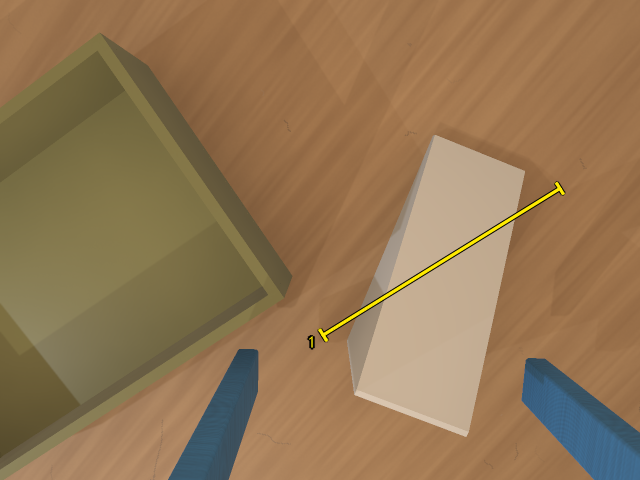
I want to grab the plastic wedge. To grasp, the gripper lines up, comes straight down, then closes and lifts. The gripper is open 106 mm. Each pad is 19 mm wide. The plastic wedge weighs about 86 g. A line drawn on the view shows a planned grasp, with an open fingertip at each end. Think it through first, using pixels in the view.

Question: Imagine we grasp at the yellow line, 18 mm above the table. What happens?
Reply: Open fingertips: (323, 335) and (559, 188)
Way in: clear.
The fingers overlap it by 25 mm from their tips.
They meet a corner or a slope.
That's too steep for friction to hold.
Answer: It slips out of the fingers as they lift.
